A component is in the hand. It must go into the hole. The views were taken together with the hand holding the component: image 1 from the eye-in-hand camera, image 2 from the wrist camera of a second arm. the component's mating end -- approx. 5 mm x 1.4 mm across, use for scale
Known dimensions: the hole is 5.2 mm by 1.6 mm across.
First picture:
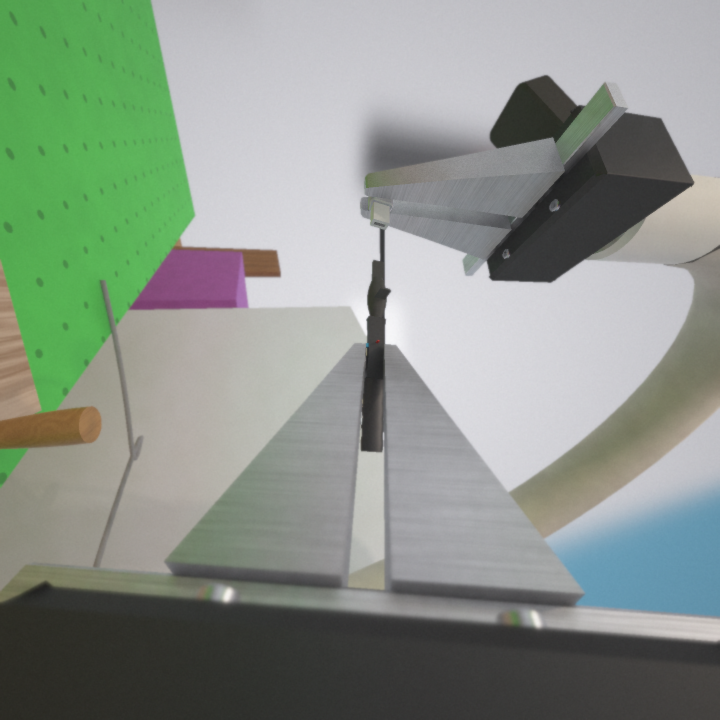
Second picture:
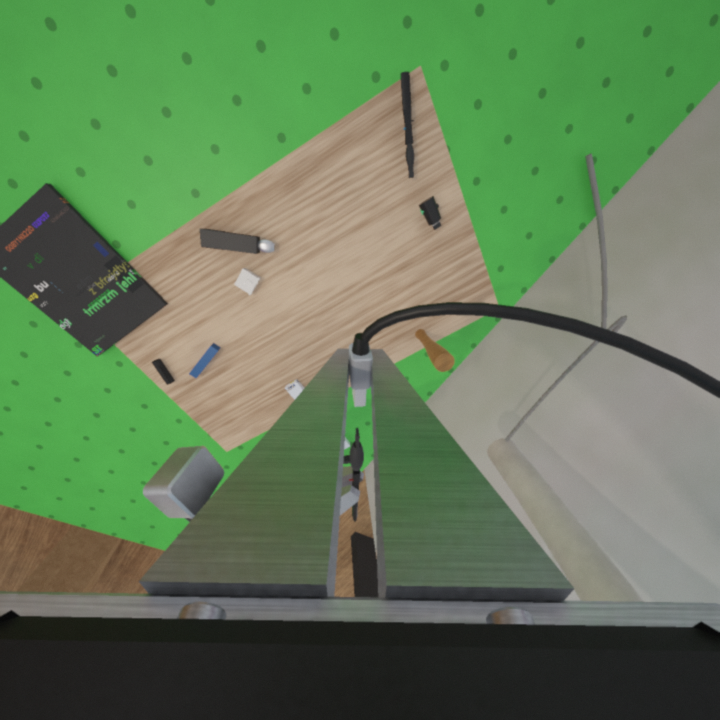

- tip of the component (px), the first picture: (378, 261)
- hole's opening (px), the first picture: (379, 224)
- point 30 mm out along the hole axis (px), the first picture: (377, 280)
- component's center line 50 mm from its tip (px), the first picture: (374, 371)
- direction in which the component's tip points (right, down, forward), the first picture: [0.05, -0.95, 0.32]
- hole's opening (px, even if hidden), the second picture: (358, 399)
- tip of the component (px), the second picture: (357, 431)
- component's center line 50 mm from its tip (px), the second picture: (355, 490)
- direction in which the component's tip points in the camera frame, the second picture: [0.03, -0.80, -0.60]
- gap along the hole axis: 0.0206 m
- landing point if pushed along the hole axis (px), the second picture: (358, 399)
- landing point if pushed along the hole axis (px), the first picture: (379, 224)

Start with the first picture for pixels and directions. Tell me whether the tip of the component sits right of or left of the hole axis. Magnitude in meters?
0.0000 m

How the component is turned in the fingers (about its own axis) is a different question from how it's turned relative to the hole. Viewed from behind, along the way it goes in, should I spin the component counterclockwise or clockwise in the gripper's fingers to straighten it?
counterclockwise

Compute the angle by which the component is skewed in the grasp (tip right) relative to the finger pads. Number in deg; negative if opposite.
0

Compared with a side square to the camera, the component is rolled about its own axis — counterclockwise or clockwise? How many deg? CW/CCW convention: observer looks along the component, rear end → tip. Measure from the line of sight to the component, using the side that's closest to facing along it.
Can't tell exactly from this view: probably between 29° clockwise and 1° clockwise. A closer look or another angle would help.
